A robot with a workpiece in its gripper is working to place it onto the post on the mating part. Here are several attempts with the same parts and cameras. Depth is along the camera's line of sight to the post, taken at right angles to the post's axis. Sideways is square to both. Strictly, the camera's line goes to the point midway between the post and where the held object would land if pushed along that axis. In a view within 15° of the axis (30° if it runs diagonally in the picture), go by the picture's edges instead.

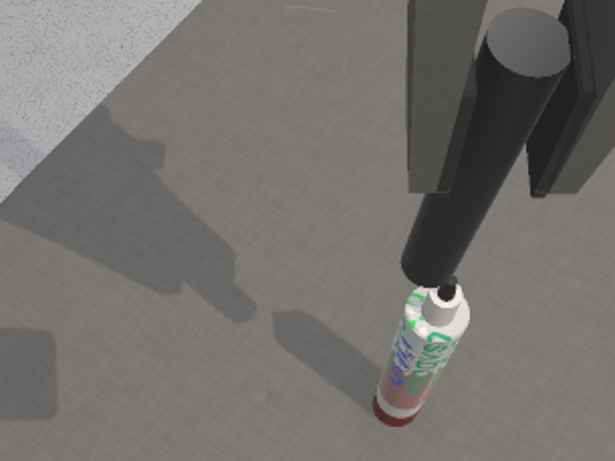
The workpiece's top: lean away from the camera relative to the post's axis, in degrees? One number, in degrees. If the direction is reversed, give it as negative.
1

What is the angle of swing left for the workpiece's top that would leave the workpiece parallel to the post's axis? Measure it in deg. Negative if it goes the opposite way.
3

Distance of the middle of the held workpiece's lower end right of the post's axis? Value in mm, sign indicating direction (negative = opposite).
-5.9

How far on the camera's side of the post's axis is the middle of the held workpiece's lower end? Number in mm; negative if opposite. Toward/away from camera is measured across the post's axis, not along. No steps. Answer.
4.3
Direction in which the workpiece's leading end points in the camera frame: [-0.09, 0.32, 0.94]

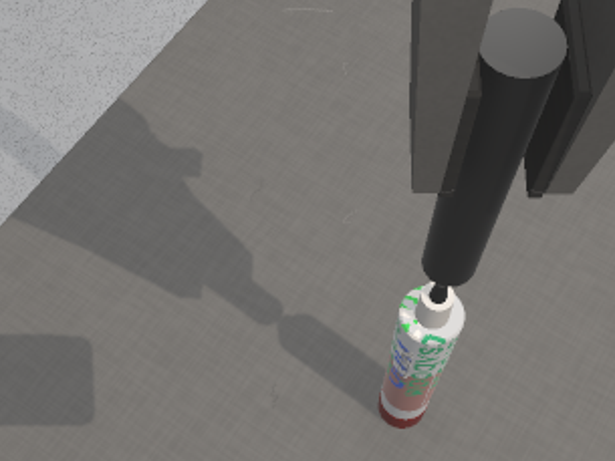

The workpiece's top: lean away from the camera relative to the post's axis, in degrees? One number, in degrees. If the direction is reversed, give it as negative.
0

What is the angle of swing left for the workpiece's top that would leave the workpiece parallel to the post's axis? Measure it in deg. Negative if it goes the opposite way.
0

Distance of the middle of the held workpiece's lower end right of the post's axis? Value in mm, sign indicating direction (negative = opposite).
0.0

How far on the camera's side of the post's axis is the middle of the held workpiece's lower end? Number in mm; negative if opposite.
0.0
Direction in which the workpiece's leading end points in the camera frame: [0.01, 0.31, 0.95]

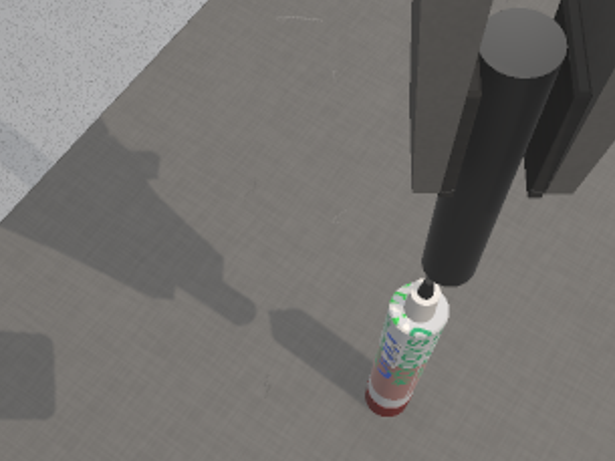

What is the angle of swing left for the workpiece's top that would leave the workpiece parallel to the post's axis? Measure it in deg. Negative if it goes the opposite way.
-2

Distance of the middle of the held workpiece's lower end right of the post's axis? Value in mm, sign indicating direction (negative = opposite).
2.4

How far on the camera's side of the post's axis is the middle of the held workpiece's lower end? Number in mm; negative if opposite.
7.0
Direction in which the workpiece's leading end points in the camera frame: [0.01, 0.31, 0.95]

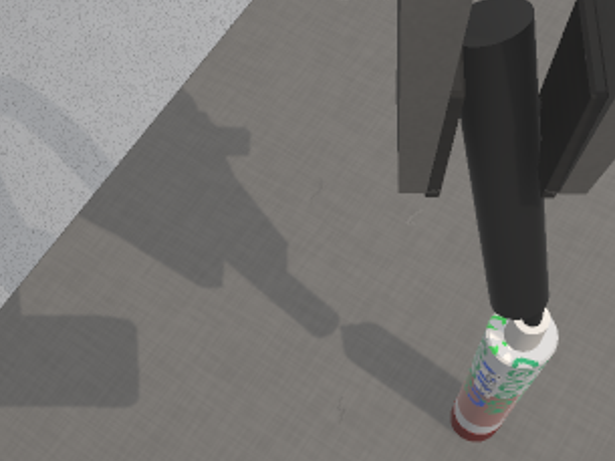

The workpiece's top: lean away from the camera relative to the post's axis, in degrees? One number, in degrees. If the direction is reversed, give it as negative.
8

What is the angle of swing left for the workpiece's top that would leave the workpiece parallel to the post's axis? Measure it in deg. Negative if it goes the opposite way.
-20

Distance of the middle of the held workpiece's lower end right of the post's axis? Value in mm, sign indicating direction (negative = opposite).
-3.9
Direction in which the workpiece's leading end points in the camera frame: [0.30, 0.54, 0.79]

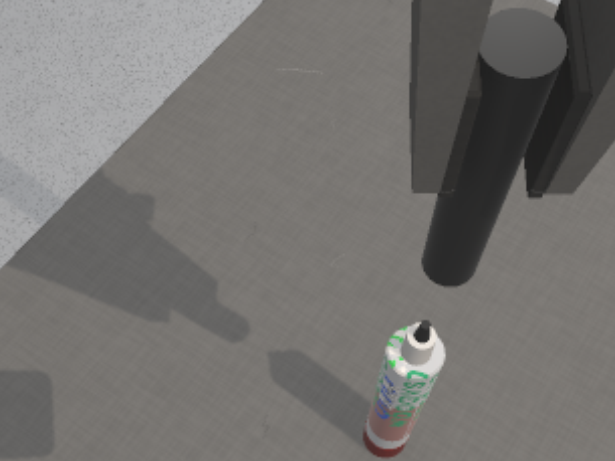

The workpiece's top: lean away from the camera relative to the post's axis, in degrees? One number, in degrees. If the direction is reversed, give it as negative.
-4

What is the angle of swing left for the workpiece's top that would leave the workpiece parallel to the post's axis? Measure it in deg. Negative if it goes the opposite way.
-1

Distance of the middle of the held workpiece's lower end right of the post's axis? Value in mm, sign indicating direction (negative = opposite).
0.1

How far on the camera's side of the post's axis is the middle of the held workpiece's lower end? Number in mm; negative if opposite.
0.2
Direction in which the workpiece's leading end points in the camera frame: [0.01, 0.31, 0.95]

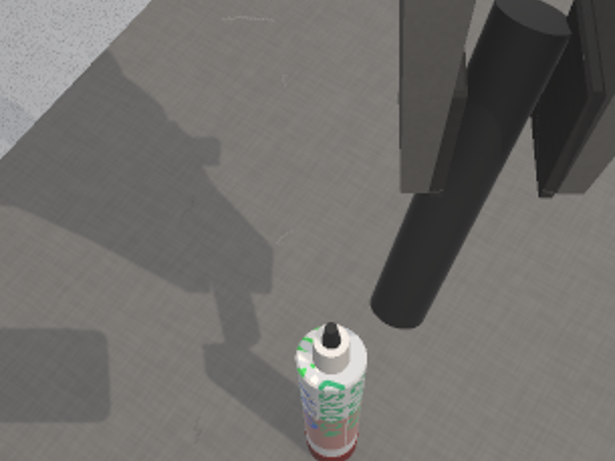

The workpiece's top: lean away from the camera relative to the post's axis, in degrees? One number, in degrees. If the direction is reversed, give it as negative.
22

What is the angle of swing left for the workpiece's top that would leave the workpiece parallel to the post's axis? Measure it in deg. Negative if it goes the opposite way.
12

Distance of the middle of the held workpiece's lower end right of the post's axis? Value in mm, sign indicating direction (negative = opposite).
12.1

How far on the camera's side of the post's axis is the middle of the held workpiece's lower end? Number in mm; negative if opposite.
-4.2
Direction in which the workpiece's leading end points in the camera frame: [-0.24, 0.60, 0.76]

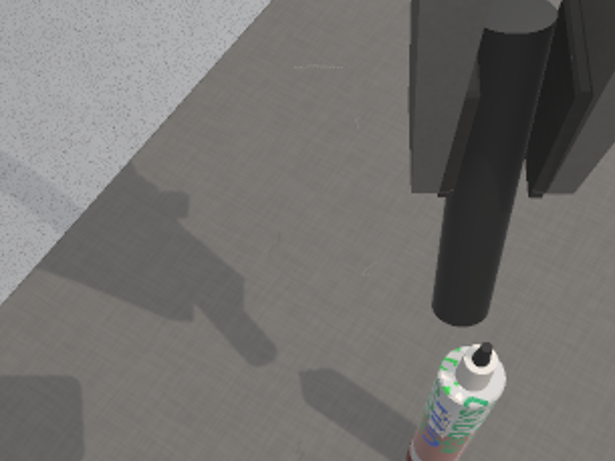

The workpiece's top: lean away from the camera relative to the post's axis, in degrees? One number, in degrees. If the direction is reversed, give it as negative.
12

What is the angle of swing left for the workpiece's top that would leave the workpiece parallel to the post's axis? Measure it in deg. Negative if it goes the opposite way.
-8

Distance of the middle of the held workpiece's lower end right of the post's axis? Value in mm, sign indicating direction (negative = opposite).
-8.0
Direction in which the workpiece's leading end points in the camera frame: [0.04, 0.58, 0.81]

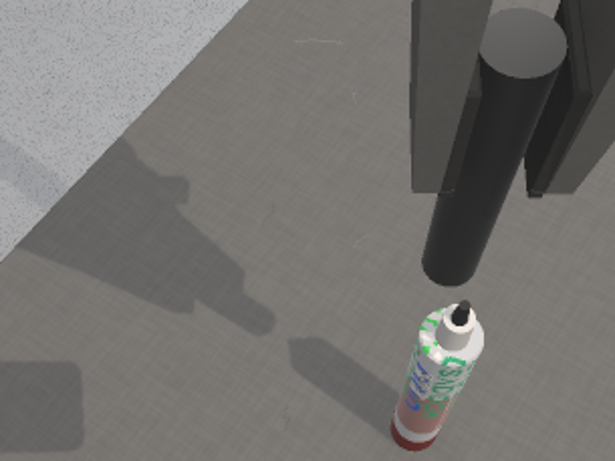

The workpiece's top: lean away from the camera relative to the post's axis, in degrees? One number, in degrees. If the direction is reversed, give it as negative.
-2

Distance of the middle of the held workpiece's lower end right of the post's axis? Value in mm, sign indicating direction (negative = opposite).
-6.0

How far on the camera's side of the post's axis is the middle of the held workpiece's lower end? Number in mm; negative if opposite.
-1.3
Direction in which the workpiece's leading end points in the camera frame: [0.01, 0.31, 0.95]
